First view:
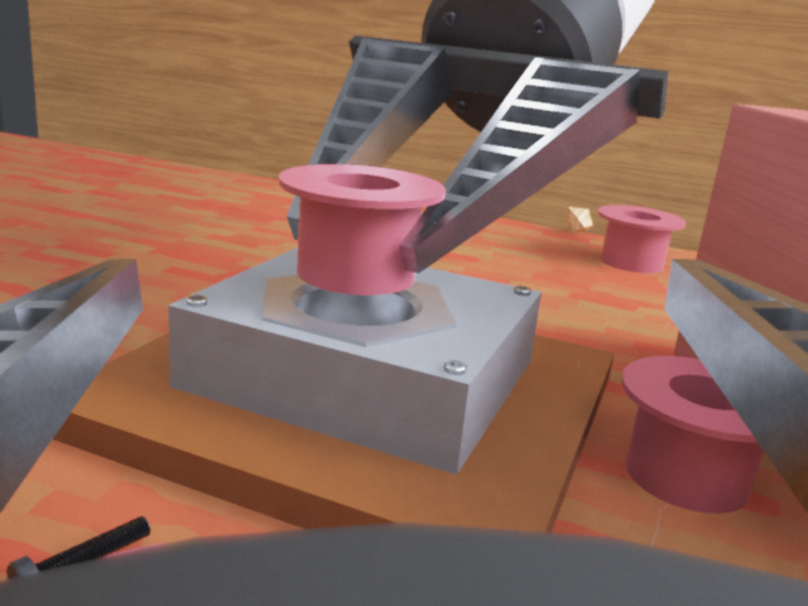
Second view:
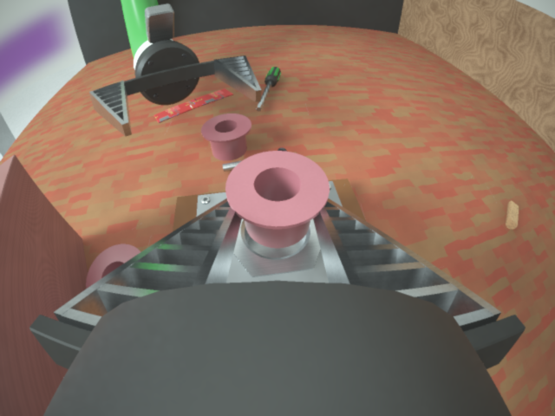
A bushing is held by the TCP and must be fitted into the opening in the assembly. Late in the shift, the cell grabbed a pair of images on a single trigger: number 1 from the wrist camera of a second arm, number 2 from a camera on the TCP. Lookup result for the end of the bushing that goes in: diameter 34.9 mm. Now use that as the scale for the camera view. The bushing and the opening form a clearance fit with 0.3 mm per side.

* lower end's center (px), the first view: (356,274)
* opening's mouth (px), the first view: (357,300)
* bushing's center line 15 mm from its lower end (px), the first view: (359,225)
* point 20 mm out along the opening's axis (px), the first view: (362,236)
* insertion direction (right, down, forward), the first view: [-0.09, 0.93, 0.35]
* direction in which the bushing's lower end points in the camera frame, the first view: [-0.09, 0.93, 0.35]
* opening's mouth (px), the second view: (275,228)
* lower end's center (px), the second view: (277,219)
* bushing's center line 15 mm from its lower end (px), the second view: (277,201)
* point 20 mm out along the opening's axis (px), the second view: (275,205)
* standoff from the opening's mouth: 7.9 mm
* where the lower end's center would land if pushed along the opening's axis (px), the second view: (277,228)
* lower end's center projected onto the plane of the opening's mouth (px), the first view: (354,299)
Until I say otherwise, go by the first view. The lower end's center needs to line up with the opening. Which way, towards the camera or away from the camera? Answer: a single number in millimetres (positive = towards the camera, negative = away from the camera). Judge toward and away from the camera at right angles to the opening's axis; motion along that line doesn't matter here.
+0.5
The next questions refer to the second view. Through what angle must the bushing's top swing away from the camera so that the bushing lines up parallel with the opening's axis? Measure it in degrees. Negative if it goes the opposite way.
0
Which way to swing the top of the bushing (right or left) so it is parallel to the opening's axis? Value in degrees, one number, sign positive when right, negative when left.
0
